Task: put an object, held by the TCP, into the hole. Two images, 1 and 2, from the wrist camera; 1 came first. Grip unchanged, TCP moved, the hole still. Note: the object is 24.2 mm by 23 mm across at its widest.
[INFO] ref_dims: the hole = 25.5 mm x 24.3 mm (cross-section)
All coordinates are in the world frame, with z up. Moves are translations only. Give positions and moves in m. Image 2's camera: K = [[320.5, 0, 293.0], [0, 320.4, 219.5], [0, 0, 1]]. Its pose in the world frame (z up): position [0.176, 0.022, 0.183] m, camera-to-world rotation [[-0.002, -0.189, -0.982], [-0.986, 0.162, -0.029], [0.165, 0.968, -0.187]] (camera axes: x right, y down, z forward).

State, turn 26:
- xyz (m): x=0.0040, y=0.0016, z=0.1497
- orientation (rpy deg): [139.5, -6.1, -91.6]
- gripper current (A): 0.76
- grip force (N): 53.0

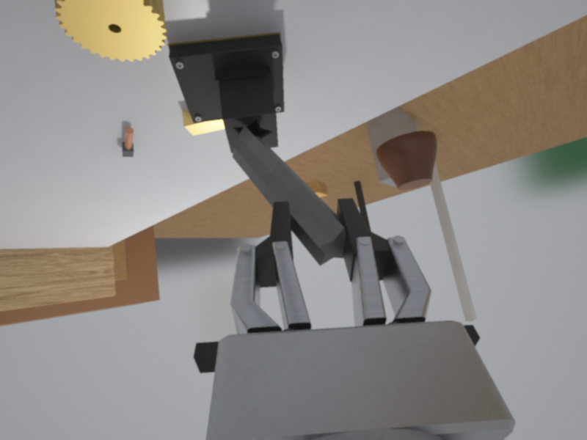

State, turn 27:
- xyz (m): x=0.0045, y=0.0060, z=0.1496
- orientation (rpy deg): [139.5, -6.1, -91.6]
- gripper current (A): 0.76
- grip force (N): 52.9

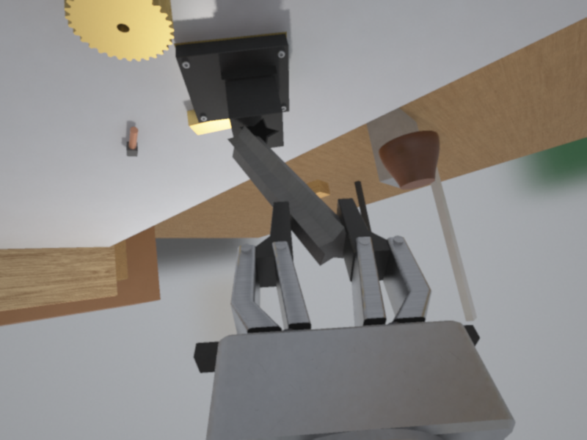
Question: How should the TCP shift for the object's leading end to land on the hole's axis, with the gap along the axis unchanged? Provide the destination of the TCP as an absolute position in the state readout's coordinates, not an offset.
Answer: x=0.0046, y=-0.0058, z=0.1494

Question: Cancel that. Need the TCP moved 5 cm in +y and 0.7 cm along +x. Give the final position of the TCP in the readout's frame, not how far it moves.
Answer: x=0.0115, y=0.0560, z=0.1496

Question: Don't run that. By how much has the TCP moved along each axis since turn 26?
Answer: x=0.0005, y=0.0044, z=-0.0001
